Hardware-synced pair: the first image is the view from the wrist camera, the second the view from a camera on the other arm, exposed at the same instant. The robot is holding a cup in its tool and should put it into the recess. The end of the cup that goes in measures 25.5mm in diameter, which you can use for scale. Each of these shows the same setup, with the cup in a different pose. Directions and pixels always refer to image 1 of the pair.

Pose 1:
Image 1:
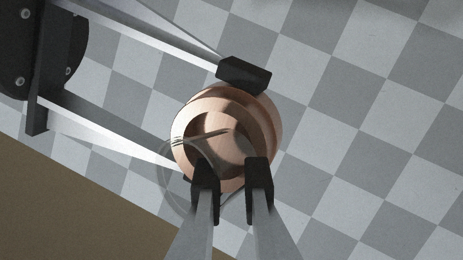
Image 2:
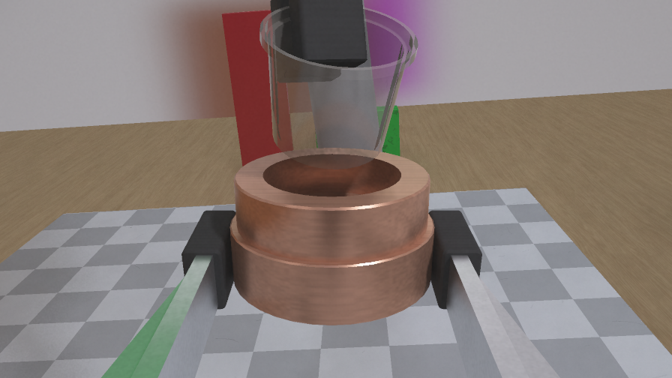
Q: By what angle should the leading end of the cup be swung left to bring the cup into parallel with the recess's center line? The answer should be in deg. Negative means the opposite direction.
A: 21
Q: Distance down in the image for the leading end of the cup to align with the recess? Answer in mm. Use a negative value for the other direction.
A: -1.9
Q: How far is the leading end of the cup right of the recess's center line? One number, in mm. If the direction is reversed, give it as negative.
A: 8.4
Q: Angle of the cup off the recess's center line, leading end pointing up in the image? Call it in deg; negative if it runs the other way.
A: -1
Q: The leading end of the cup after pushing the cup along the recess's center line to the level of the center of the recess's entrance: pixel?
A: (236, 153)

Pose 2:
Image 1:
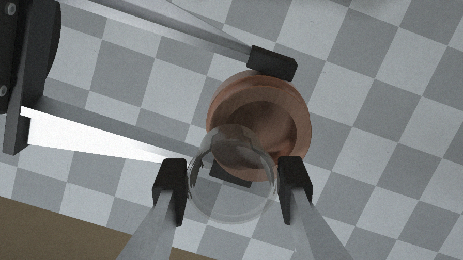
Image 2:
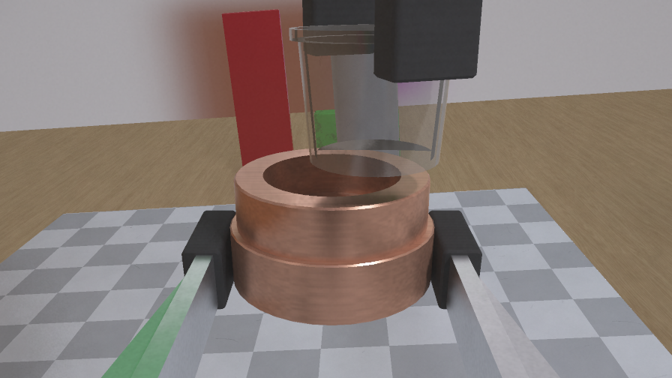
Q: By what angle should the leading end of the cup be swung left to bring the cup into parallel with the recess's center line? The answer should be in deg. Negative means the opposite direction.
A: -1
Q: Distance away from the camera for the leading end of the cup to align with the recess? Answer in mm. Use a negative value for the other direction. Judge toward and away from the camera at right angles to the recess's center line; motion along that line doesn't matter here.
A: -3.8
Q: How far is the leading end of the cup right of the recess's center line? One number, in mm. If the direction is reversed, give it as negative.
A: -12.2
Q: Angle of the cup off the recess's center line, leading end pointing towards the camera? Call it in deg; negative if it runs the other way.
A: 0
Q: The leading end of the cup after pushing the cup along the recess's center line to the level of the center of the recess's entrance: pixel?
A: (230, 147)

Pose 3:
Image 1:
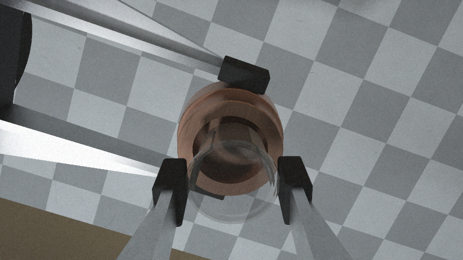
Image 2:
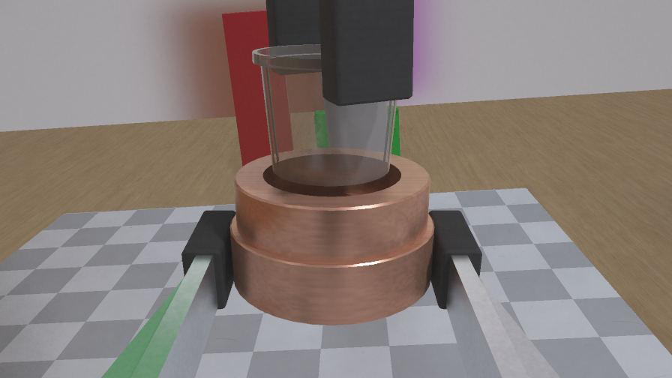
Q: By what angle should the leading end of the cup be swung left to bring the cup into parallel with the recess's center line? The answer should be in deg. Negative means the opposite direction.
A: 0
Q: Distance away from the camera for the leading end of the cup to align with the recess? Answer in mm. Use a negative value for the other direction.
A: 0.0
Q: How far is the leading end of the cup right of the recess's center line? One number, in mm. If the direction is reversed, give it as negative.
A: 0.8
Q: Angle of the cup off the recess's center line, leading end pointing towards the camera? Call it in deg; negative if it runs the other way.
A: 0
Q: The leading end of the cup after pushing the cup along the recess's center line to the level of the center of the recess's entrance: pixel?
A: (232, 151)

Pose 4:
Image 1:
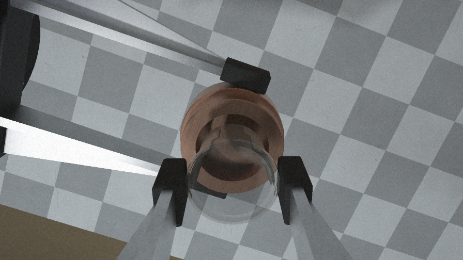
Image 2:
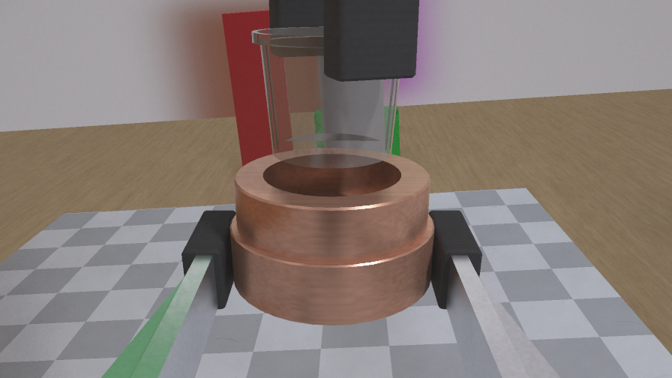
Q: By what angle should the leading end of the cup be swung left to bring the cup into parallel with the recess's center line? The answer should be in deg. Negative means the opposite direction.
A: 0
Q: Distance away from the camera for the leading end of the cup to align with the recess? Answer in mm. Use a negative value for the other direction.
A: 0.0
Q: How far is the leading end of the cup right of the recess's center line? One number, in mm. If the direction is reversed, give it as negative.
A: 0.0
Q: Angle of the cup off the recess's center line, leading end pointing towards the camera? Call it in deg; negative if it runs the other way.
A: 0
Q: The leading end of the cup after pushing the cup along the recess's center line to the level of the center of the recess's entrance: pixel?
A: (232, 148)

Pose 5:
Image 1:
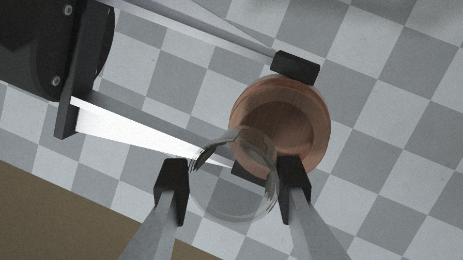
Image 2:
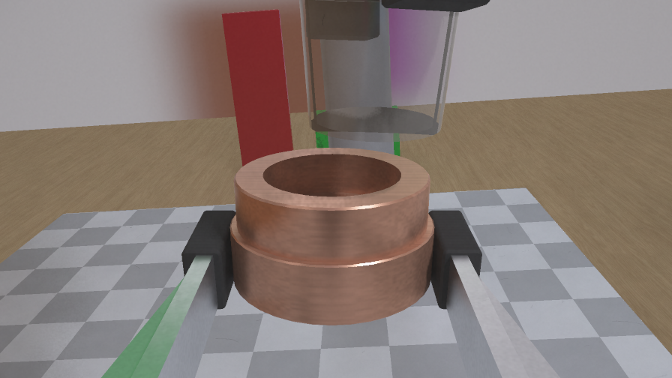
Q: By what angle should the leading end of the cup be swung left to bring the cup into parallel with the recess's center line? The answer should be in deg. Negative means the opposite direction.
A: 1
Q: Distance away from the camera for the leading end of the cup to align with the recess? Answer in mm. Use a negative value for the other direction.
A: -7.6
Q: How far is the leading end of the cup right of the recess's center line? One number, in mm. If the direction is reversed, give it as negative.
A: -10.2
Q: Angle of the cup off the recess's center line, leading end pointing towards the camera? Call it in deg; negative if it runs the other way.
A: 1
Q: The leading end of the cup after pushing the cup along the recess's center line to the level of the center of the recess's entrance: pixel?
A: (249, 145)
